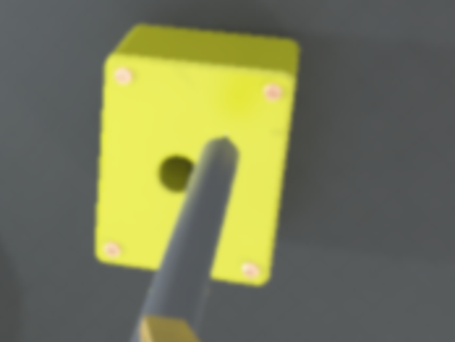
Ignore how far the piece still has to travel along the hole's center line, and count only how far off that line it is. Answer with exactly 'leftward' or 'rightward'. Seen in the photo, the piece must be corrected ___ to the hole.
leftward

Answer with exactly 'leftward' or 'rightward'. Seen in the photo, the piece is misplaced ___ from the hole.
rightward

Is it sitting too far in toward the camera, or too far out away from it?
Too far in toward the camera

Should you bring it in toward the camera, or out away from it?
Out away from it
